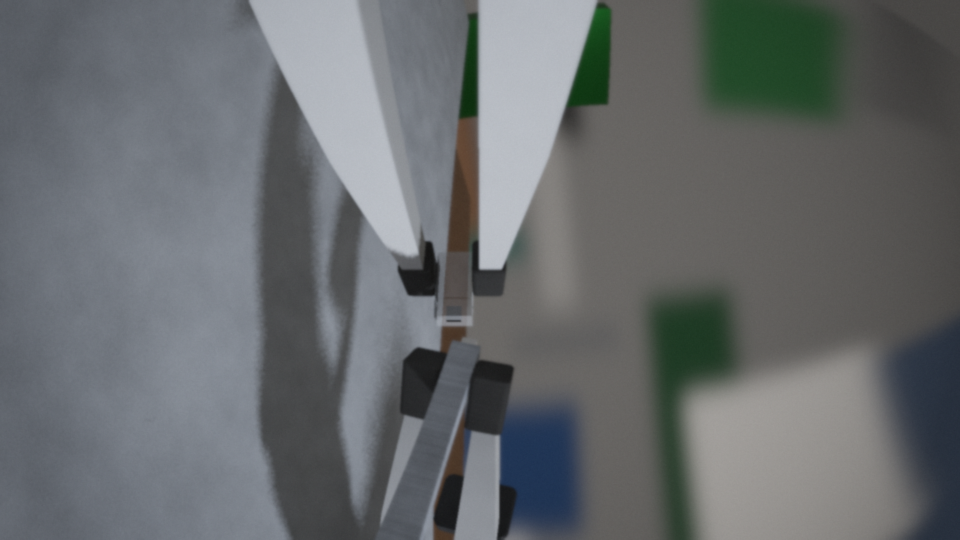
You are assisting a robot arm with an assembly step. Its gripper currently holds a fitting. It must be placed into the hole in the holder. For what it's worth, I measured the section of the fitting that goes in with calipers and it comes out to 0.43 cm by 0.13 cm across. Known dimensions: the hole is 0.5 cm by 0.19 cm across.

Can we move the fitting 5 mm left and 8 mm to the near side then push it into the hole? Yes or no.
No. That move goes the wrong way. Tilt the fitting's tail end 13.3 degrees right and 28.0 degrees to the far side, pivoting on its leading end. Shift the fitting 5 mm left and 8 mm to the far side. Then push it straight in.

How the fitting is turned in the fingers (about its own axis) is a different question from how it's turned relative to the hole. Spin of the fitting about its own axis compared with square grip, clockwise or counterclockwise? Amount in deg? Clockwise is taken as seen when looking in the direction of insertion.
Hard to tell from this view: somewhere between 13.0 degrees clockwise and 19.0 degrees counterclockwise. I'd look again from closer, or from another side.

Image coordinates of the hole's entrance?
(453, 321)

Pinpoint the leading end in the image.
(469, 339)

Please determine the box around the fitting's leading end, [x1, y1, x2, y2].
[462, 336, 477, 342]

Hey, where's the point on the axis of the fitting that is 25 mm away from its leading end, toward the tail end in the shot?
(447, 405)

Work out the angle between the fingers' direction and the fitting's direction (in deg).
65.2 degrees

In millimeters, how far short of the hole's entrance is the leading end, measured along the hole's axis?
9 mm

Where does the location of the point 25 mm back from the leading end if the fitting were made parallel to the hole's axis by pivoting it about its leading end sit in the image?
(469, 423)

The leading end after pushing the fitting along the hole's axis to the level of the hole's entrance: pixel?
(470, 311)

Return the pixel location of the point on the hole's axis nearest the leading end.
(452, 347)
